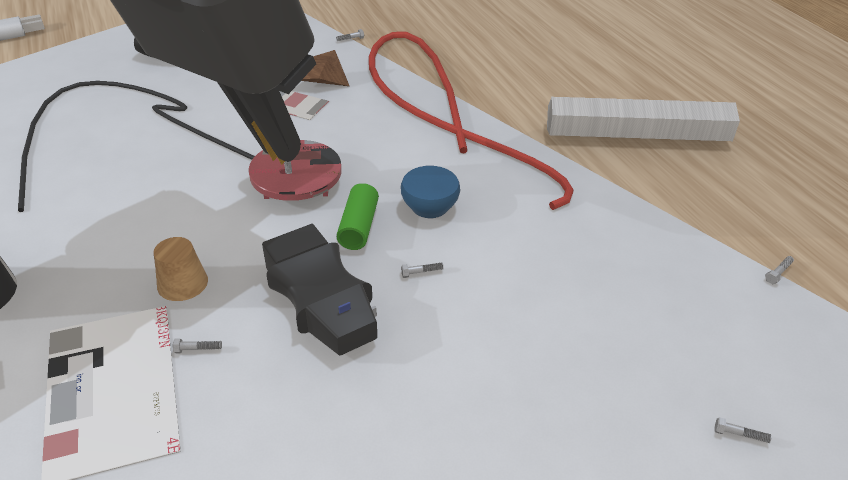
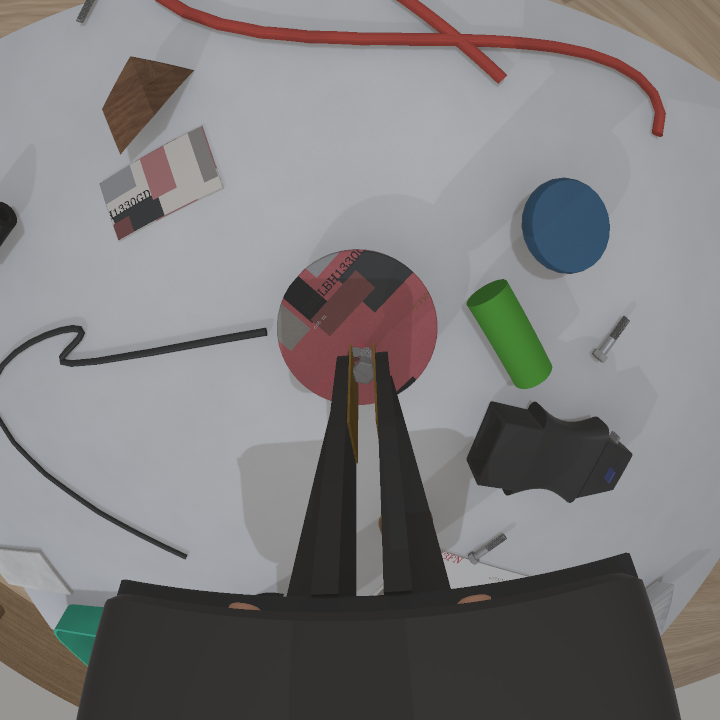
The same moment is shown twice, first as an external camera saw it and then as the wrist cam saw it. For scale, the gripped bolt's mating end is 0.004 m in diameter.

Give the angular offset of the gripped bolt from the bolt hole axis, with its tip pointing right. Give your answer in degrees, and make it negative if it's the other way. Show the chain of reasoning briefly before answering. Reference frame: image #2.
Tip at (366, 352)
20 mm back along its center line: (364, 371)
If it were straight, that would be at (368, 374)
The difference has a component of 3.9 px left
At about 3.47 px/mm, that's 3.9 / 3.47 = 1.1 mm
Its back end leans asin(1.1 / 20) = 3° that way, so its tip points right
So: 3

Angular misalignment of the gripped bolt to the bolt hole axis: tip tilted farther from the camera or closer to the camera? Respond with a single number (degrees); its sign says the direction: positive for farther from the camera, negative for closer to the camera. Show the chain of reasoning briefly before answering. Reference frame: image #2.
Tip at (366, 352)
20 mm back along its center line: (364, 371)
If it were straight, that would be at (368, 374)
The difference has a component of 2.8 px closer to the camera
At about 3.24 px/mm, that's 2.8 / 3.24 = 0.9 mm
Its back end leans asin(0.9 / 20) = 3° that way, so its tip points farther from the camera
So: 3

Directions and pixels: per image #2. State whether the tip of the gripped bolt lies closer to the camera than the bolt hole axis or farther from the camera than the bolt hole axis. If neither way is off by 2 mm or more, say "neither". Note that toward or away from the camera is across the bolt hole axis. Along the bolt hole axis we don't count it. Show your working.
Image #2: tip at (366, 352), bolt hole at (355, 354)
Image #1: tip at (288, 172), bolt hole at (284, 170)
Let g be the gap along the axis, d the offset away from image #2's camera, and s the offset to the right in image #2
s ≈ 3.5 mm
In image #2 it looks -0.6 mm out along the axis: 0.32 g + 0.95 d - 0.04 s = -0.6
In image #1 it looks -1.2 mm out along the axis: 0.81 g - 0.36 d - 0.47 s = -1.2
Solving: g = 0.3 mm, d = -0.6 mm
So: neither

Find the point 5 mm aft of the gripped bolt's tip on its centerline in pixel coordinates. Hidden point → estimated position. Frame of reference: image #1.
(287, 165)

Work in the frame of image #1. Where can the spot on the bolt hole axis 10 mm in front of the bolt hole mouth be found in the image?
(282, 156)

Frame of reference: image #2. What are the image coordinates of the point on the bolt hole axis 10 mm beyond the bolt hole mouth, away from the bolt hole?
(355, 364)

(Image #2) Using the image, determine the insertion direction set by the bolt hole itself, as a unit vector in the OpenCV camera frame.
[-0.01, -0.33, 0.94]

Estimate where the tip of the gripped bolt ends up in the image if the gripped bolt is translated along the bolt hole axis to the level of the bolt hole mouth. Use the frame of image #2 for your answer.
(366, 352)

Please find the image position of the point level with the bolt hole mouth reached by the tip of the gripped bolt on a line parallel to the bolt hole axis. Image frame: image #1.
(288, 172)
